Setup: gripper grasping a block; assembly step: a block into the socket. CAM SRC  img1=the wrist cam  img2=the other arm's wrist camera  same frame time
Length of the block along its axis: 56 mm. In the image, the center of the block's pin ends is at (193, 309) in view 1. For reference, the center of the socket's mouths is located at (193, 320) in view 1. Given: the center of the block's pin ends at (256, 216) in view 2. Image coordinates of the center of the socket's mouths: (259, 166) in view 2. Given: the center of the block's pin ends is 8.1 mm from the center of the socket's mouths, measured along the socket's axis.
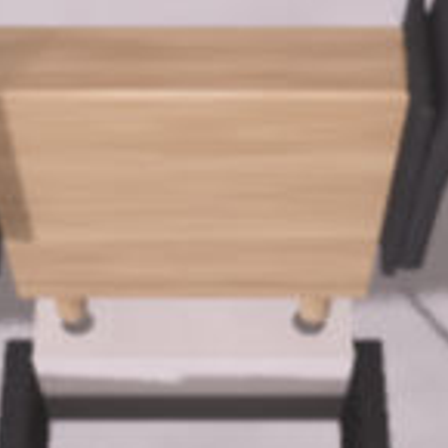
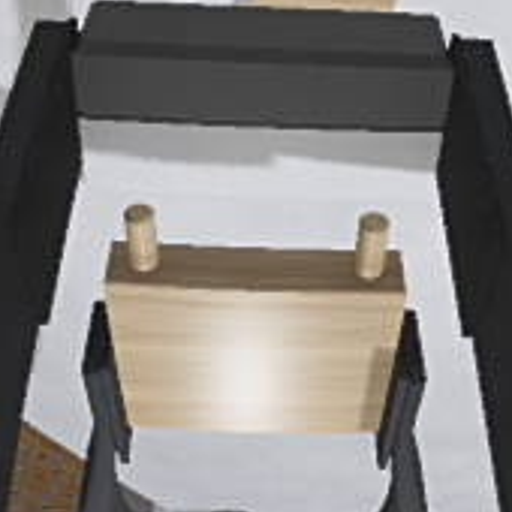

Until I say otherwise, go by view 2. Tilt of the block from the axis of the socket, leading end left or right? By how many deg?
0°

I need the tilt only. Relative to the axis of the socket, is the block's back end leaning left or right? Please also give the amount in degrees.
0°

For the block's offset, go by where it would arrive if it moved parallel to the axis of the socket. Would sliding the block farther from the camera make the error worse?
No
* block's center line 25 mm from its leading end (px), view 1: (191, 216)
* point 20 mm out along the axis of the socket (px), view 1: (191, 252)
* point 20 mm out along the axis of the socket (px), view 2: (256, 256)
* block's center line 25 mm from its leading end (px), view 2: (254, 318)
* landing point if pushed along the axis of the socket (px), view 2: (257, 177)
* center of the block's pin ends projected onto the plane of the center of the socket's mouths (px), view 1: (194, 335)
